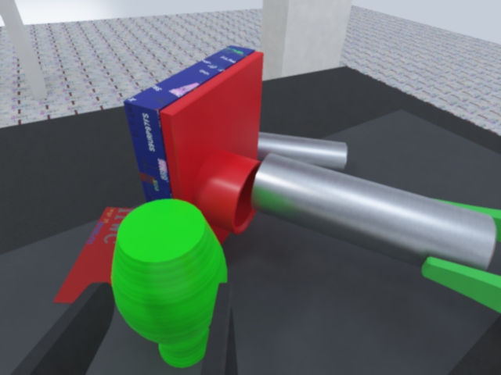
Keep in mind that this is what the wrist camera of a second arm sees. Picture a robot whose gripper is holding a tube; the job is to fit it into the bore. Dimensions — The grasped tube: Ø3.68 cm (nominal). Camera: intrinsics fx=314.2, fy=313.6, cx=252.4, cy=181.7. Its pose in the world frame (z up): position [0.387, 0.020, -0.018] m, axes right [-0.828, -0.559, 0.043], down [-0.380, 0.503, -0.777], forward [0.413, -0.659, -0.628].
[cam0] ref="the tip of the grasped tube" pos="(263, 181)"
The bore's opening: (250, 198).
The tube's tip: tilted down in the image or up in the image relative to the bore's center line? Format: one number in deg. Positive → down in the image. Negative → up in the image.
0
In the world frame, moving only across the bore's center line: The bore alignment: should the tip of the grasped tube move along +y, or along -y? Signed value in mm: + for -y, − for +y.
-12.1
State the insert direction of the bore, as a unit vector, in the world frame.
[0.99, 0.16, 0.00]
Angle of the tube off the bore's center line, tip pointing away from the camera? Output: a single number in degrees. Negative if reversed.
0
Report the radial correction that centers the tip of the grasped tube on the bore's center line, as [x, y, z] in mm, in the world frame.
[-2.0, 12.1, -5.0]
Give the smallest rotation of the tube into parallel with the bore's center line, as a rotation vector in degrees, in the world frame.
[0, 0, 0]
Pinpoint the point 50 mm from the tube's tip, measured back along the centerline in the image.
(344, 207)
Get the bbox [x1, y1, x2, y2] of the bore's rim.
[236, 168, 263, 228]
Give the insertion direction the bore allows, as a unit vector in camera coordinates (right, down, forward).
[-0.91, -0.29, 0.30]
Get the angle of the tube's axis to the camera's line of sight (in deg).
74°
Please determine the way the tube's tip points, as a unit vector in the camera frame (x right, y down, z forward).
[-0.91, -0.29, 0.30]
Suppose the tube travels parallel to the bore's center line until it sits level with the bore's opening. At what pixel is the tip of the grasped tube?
(259, 180)
